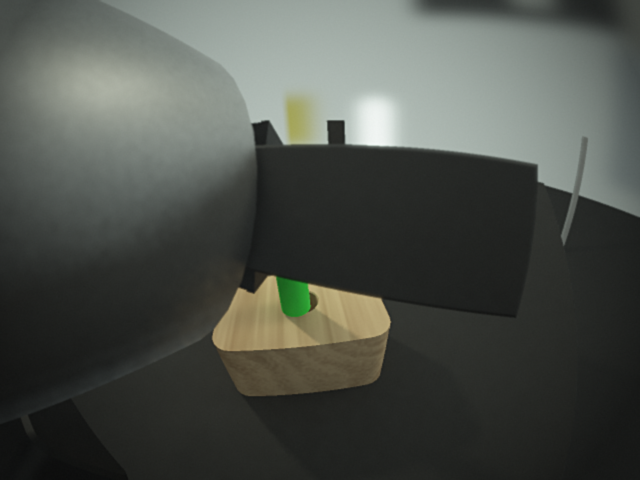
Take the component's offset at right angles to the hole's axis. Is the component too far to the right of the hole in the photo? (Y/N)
N

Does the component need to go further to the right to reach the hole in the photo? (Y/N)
Y

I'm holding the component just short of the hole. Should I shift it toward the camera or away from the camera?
I should shift it away from the camera.

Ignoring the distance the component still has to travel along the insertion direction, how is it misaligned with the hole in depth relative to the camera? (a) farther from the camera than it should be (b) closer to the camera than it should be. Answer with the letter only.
b
